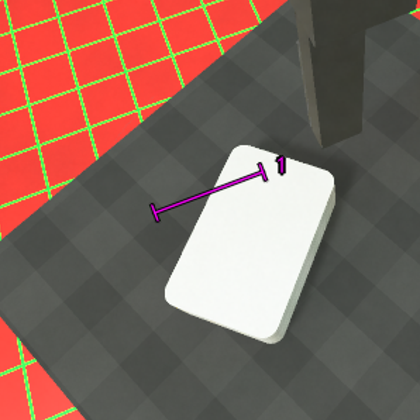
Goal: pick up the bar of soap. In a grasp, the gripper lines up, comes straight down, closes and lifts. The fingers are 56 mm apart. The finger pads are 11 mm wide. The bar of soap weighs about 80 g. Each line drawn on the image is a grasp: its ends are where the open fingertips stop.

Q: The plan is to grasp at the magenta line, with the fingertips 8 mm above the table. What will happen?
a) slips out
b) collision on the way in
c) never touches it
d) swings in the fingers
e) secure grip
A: b
